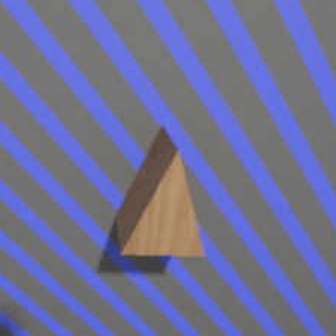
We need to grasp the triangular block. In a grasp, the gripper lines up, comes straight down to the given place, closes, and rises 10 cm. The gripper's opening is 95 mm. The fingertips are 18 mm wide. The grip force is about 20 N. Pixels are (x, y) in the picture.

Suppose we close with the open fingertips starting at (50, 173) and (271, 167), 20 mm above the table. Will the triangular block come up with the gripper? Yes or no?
Yes
